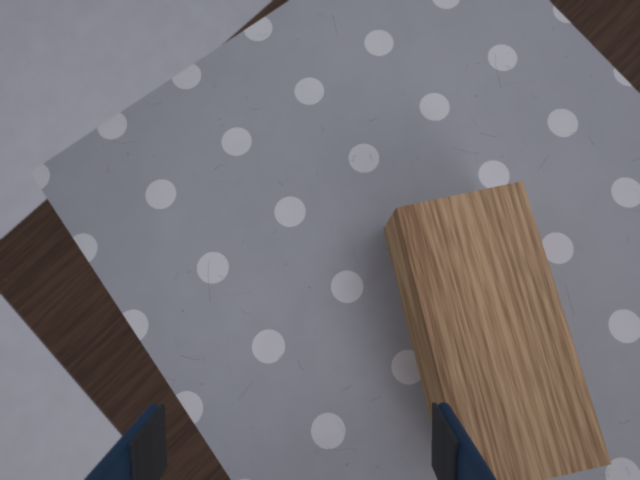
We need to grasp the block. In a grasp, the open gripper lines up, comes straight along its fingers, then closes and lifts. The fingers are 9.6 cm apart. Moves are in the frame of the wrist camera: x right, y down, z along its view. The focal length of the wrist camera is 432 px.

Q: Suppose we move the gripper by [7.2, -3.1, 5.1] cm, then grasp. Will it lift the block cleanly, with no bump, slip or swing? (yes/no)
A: yes
